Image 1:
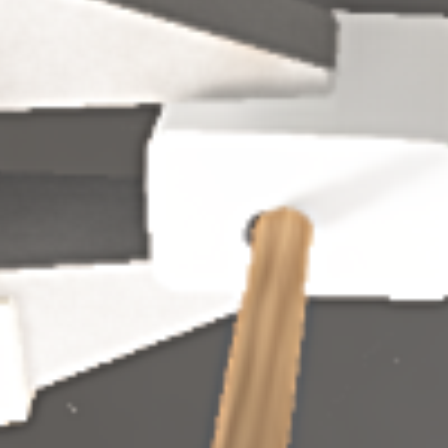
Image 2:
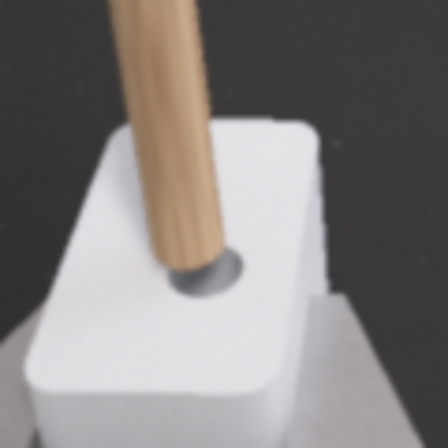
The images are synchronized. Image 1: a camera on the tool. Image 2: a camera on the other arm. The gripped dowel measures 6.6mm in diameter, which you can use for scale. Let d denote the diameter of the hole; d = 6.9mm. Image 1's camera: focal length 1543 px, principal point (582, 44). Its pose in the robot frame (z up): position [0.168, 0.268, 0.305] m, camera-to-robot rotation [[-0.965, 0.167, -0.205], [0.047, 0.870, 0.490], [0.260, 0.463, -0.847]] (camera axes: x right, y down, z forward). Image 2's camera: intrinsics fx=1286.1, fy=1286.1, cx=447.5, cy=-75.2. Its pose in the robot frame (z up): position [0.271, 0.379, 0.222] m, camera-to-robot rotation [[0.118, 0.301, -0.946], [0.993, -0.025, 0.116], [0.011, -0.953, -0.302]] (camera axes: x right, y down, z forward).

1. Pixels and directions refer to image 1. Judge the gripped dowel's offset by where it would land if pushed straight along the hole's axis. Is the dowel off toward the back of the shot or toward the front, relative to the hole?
Toward the front

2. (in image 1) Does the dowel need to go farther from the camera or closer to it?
Farther from the camera, by 2 mm.

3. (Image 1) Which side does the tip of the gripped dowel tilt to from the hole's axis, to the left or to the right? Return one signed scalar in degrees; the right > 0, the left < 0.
-1

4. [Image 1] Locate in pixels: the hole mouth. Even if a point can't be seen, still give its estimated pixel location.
(272, 235)

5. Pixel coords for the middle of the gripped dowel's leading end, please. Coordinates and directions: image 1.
(284, 229)

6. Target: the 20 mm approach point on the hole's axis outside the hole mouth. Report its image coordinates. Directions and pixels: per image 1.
(248, 346)

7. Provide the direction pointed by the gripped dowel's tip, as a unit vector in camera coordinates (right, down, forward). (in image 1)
[-0.09, -0.44, 0.90]

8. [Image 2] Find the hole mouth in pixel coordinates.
(205, 269)

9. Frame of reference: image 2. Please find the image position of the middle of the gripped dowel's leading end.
(189, 249)

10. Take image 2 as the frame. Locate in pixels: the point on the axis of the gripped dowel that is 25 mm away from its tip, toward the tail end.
(153, 11)

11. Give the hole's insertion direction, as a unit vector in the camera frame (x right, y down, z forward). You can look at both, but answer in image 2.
[0.00, 0.87, 0.49]

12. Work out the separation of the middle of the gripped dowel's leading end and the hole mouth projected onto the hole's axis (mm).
1 mm

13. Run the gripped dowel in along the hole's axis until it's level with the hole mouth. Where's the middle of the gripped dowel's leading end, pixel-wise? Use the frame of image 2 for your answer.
(190, 257)

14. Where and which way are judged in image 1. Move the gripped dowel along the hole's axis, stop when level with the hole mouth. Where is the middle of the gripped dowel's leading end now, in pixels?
(285, 224)
